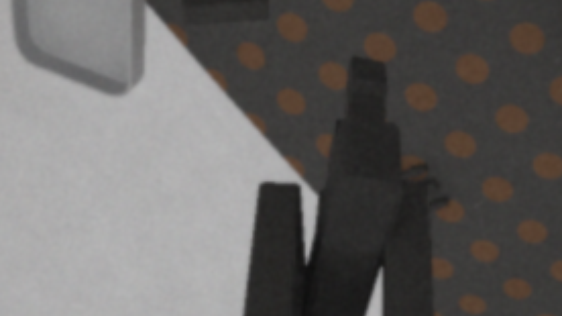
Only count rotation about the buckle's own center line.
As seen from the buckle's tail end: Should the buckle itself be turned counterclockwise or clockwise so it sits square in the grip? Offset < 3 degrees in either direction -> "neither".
counterclockwise

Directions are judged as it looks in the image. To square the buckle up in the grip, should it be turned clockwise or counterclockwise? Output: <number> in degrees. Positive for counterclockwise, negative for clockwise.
11

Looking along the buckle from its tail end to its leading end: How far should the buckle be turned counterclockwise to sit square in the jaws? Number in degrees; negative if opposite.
11

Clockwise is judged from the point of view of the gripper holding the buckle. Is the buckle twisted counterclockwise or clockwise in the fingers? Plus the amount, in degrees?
clockwise, 11 degrees
